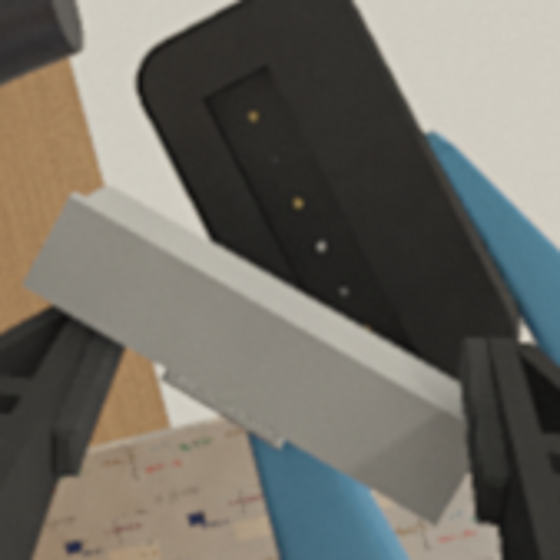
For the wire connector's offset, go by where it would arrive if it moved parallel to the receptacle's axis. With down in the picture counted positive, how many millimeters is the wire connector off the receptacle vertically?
6.7 mm
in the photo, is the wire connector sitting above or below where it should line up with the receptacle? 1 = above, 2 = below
2
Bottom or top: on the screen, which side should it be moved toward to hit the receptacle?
top
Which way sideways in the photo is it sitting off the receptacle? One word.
left
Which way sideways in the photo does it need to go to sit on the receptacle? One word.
right
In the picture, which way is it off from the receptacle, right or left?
left
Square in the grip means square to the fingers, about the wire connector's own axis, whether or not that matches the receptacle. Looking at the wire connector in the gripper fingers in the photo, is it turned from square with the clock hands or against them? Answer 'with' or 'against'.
with
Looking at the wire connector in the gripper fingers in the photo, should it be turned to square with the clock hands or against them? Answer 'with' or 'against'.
against
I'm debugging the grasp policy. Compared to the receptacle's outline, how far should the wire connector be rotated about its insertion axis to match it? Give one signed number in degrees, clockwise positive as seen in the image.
33°
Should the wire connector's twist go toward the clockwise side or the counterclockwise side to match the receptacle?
clockwise
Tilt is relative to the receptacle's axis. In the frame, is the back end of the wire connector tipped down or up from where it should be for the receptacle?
down
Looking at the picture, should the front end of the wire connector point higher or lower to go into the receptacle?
lower
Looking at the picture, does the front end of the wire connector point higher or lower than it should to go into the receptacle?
higher
